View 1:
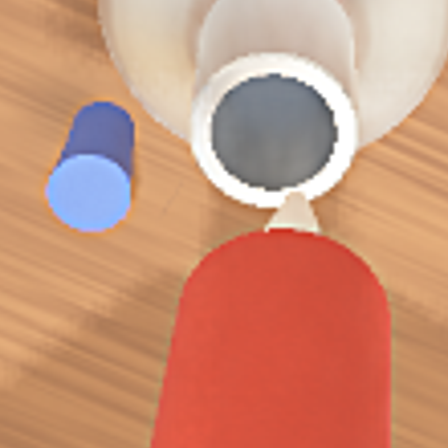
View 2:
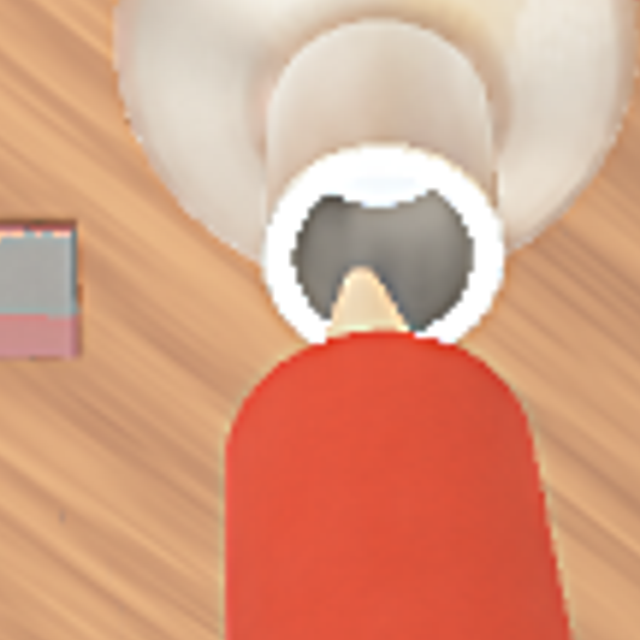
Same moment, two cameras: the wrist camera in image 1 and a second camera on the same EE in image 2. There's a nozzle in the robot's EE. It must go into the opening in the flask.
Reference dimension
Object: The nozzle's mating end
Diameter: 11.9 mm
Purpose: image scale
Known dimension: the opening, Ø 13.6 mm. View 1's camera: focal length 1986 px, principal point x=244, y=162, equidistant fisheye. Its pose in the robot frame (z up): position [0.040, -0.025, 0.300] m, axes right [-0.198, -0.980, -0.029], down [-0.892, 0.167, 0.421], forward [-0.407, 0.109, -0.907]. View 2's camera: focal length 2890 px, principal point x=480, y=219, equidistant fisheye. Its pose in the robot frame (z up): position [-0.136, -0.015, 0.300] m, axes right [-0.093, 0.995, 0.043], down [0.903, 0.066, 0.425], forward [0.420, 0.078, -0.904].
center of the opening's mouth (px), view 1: x=273, y=133
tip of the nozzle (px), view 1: x=296, y=201
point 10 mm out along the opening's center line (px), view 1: x=272, y=173
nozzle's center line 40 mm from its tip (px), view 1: x=274, y=412
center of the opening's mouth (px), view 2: x=383, y=258
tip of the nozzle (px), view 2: x=361, y=284
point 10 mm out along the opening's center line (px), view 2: x=385, y=320
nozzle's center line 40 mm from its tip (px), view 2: x=393, y=598
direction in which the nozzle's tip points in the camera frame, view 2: [-0.08, -0.43, 0.90]
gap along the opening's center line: 10.8 mm
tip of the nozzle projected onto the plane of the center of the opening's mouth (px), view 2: x=360, y=218
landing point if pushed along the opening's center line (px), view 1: x=297, y=156
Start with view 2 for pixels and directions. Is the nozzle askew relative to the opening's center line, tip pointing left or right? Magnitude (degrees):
left, 2 degrees
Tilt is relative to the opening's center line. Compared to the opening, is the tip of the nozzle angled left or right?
Left.
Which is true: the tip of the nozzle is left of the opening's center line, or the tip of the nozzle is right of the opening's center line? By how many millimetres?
left, 1.6 mm
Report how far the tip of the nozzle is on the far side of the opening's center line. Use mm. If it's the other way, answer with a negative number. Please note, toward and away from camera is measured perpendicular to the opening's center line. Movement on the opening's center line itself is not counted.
-3.3
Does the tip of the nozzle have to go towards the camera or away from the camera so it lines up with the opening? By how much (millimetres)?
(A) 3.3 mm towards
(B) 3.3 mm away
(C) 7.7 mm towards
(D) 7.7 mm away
B
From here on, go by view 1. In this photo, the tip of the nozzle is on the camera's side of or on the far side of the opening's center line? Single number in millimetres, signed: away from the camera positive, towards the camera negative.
2.6
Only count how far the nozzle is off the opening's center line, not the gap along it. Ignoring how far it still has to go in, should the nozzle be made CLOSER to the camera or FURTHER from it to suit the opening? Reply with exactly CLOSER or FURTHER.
CLOSER
